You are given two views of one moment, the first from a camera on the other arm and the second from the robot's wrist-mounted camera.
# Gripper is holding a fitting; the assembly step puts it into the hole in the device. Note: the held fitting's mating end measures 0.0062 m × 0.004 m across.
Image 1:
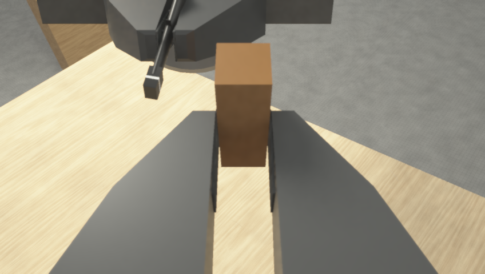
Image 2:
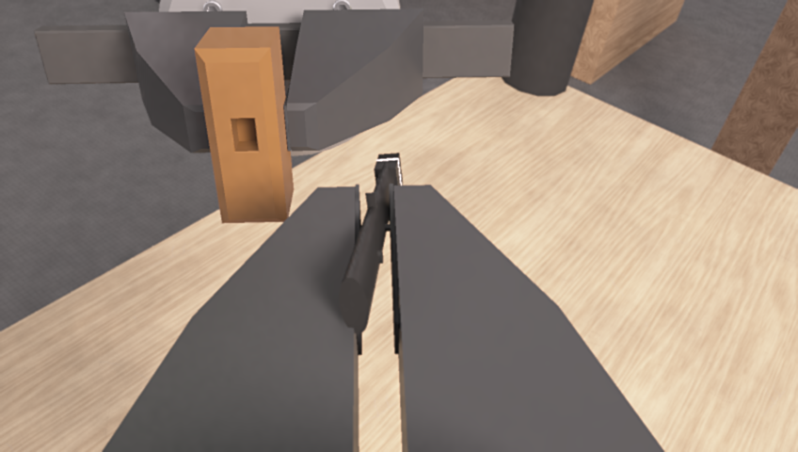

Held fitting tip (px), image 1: x=150, y=93
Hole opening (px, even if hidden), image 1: x=241, y=81
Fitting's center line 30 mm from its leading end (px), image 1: x=172, y=22
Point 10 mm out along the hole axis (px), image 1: x=241, y=56
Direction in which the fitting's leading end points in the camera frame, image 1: [-0.13, 0.84, -0.53]
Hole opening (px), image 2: x=244, y=135
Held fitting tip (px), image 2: x=391, y=168
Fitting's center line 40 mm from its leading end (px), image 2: x=361, y=276
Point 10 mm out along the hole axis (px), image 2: x=235, y=158
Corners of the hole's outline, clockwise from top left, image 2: x=230, y=118, x=254, y=118, x=258, y=151, x=234, y=151
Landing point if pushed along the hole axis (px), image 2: x=390, y=164
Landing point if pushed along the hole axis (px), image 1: x=149, y=97

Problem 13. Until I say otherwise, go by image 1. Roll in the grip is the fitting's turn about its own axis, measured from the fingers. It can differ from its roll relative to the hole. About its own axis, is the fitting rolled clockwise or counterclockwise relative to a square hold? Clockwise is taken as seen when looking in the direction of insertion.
Counterclockwise

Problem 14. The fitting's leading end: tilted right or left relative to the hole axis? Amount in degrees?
Left, 6.8°

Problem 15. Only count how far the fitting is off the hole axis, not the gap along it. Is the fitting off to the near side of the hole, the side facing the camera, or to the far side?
far

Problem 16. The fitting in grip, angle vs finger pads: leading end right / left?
Left

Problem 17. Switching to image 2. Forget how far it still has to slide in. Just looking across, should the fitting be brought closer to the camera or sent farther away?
closer
